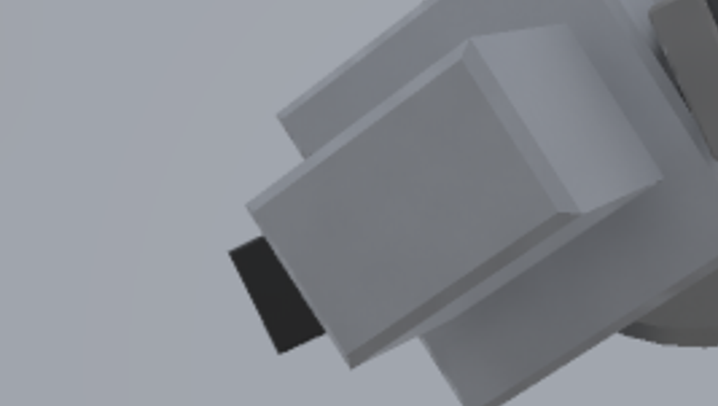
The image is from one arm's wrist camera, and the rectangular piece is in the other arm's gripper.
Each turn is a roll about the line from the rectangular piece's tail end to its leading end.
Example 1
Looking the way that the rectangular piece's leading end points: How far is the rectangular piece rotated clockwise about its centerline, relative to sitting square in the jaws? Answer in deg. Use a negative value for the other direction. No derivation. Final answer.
9
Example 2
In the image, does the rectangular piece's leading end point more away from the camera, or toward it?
Toward
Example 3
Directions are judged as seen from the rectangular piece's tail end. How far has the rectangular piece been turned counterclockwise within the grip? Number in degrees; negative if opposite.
-9
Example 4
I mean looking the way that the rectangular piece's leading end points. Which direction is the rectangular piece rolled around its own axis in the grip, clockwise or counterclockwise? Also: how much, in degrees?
Clockwise, 9°
